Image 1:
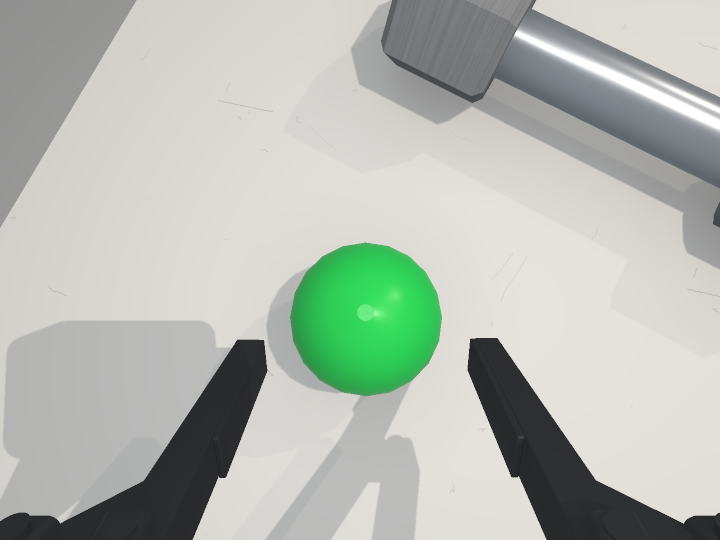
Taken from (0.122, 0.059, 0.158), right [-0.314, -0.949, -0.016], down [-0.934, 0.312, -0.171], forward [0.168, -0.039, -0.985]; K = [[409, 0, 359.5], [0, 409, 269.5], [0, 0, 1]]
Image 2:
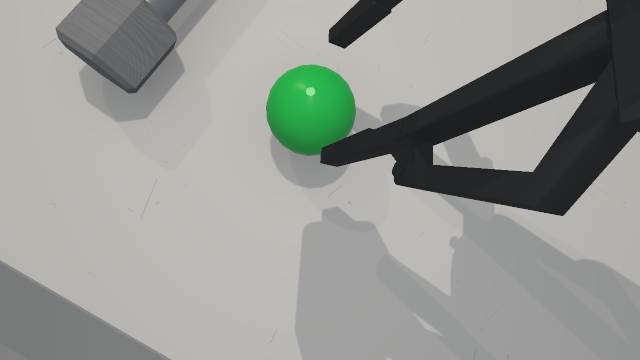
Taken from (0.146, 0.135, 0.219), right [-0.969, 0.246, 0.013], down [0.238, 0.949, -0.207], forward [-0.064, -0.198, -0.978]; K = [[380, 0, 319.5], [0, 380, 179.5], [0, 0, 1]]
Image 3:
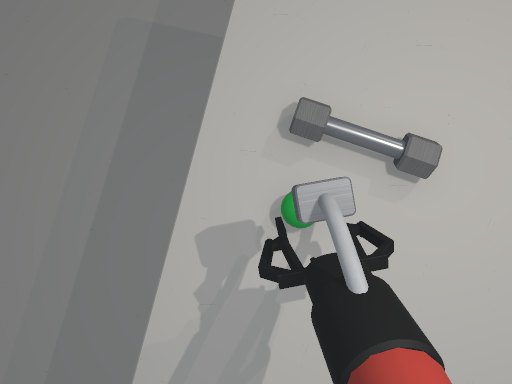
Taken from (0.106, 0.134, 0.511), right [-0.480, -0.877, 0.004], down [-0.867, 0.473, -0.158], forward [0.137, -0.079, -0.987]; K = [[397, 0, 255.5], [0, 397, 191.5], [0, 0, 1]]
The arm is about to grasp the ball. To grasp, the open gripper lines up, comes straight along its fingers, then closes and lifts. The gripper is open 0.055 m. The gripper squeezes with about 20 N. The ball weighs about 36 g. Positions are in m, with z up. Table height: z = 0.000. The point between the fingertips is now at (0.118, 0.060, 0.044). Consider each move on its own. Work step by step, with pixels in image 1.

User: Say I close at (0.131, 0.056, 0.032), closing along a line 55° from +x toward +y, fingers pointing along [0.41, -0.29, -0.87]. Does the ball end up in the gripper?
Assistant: Open fingertips: (281, 283) and (453, 335)
Their height above the table: 0.032 m
Way in: clear.
The fingers overlap it by 0.019 m from their tips.
Width at the pads: 0.045 m
Once gripped, the pads press on it about 15° from head-on.
Weight: about 36 g
Center of mass: (365, 317)
The pads can hold that.
Answer: Yes

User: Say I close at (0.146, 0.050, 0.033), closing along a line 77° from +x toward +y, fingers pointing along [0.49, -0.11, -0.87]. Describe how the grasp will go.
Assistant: Open fingertips: (280, 265) and (456, 248)
Their height above the table: 0.033 m
Way in: clear.
The fingers overlap it by 0.021 m from their tips.
They meet a corner or a slope.
That's too steep for friction to hold.
Answer: It slips out of the fingers as they lift.
